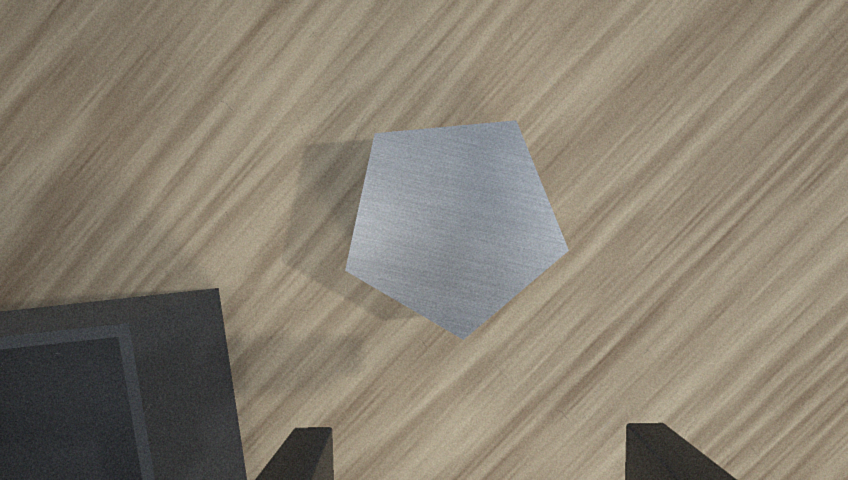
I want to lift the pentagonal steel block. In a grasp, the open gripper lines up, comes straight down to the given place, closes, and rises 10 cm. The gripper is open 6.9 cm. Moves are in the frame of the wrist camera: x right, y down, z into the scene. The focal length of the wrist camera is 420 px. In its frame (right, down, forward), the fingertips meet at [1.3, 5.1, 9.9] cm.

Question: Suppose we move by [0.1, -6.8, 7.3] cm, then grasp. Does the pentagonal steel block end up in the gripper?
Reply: No.

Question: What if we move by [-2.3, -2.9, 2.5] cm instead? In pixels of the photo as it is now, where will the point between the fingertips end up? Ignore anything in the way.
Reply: [390, 315]

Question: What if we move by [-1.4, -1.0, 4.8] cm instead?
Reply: [421, 357]

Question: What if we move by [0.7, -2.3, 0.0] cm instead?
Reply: [510, 359]

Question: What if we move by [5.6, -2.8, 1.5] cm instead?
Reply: [677, 326]

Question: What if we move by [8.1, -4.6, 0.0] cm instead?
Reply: [822, 262]
